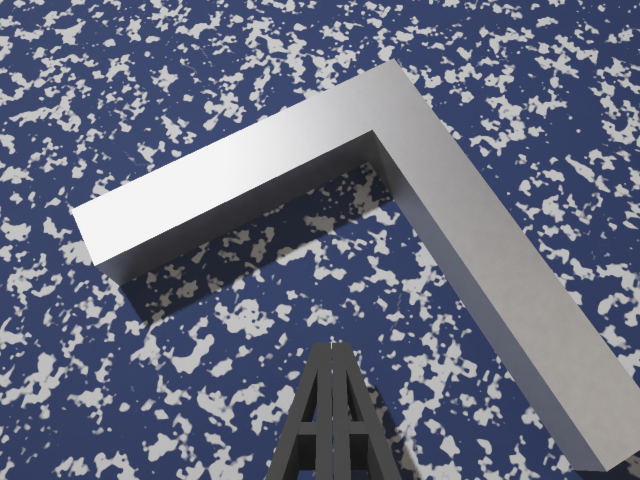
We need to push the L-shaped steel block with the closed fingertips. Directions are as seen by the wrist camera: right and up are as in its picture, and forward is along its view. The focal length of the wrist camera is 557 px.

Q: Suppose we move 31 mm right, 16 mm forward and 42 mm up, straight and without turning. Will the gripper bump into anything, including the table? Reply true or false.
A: true

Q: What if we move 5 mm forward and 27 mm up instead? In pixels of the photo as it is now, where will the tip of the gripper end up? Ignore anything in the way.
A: (332, 238)
